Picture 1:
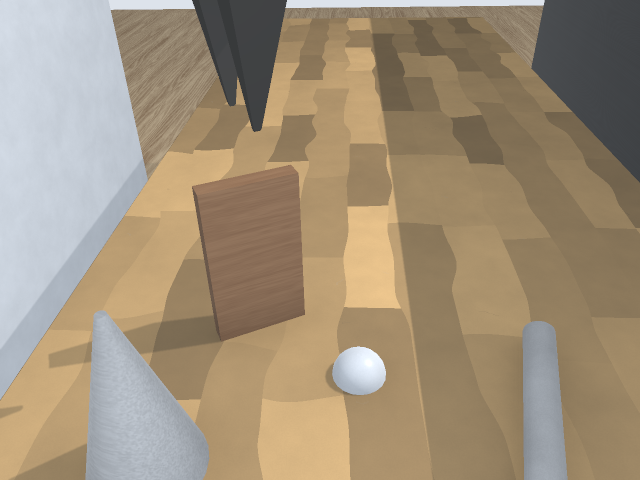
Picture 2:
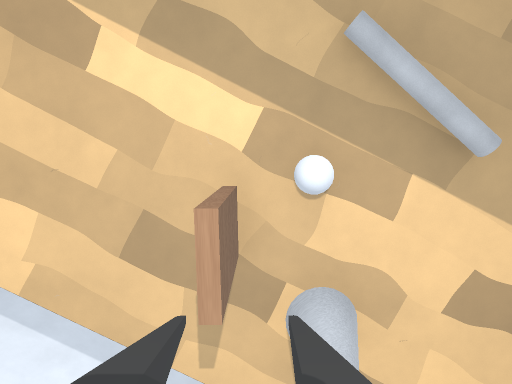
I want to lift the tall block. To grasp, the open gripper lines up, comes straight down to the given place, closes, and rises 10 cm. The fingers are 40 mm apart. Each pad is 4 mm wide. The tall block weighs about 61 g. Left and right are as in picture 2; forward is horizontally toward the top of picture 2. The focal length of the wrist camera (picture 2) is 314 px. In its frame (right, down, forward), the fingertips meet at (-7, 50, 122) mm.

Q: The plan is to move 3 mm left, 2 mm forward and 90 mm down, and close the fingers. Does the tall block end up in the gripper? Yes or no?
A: No
